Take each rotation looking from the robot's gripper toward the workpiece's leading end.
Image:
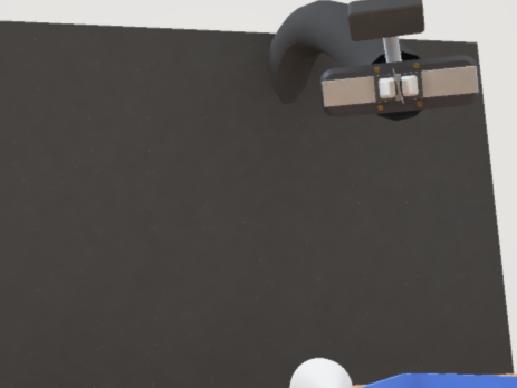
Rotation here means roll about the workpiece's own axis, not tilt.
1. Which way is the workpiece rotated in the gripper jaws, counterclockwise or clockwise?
Clockwise
